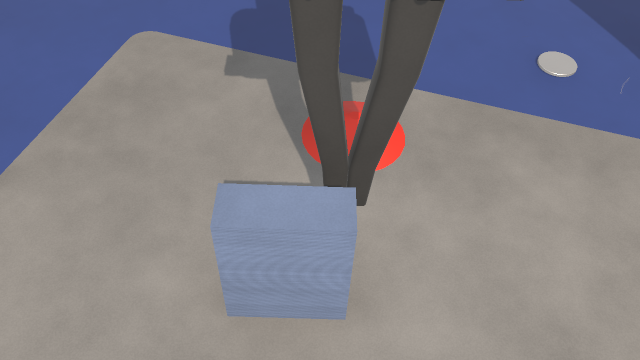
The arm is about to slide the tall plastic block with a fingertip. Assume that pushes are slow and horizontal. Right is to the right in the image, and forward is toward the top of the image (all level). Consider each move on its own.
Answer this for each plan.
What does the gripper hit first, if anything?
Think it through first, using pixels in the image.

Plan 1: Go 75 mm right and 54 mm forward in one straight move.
Path of the gripper's tip: (345, 195) to (486, 117)
Height above the table: 27 mm to 27 mm
Nothing is in the way.
Answer: Nothing

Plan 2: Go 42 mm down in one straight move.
Path of the gripper's tip: (345, 195) to (339, 248)
Height above the table: 27 mm to -15 mm
After 28 mm, a finger hits the table at (337, 221).
Answer: The table

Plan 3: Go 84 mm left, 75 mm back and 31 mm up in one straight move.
Path of the gripper's tip: (345, 195) to (95, 307)
Height above the table: 27 mm to 58 mm
After 33 mm, a finger hits the tall plastic block at (278, 185).
Answer: The tall plastic block

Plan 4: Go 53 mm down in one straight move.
Path of the gripper's tip: (345, 195) to (338, 260)
Height above the table: 27 mm to -26 mm
After 28 mm, a finger hits the table at (337, 221).
Answer: The table
